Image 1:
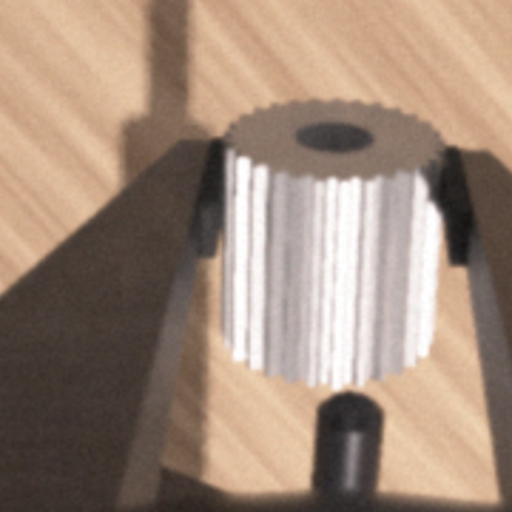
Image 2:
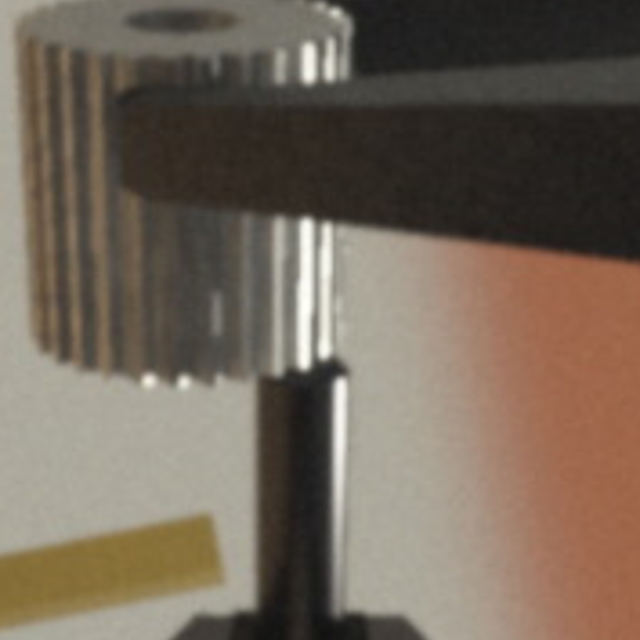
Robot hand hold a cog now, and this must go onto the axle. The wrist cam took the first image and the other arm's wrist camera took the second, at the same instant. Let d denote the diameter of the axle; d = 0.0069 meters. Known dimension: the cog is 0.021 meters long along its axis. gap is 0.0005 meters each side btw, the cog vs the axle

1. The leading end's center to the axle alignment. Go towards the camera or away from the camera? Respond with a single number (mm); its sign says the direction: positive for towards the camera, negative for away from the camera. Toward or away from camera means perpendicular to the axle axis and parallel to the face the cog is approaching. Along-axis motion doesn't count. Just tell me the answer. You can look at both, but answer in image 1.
8.1

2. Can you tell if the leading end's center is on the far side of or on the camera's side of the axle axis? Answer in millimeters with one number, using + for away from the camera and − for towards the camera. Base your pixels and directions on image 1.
8.1
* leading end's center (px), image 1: [326, 329]
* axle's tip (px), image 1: [351, 403]
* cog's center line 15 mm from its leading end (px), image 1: [332, 195]
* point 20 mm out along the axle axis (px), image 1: [368, 216]
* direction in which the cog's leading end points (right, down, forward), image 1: [-0.04, 0.95, 0.31]
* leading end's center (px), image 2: [186, 327]
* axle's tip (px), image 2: [302, 356]
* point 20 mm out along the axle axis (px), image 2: [305, 75]
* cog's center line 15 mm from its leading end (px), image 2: [183, 114]
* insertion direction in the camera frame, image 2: [0.00, 0.92, 0.39]
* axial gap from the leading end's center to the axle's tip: 3.2 mm
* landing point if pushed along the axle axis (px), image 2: [187, 370]
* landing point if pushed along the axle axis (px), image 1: [324, 357]

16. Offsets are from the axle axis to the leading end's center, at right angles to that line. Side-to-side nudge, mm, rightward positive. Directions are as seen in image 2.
8.2 mm

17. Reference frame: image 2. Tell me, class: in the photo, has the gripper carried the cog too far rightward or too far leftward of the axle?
It has carried it too far leftward.

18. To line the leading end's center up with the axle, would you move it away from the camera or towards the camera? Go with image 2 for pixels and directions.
away

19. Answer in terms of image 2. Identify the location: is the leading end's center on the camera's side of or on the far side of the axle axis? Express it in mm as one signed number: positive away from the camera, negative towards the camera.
-3.0
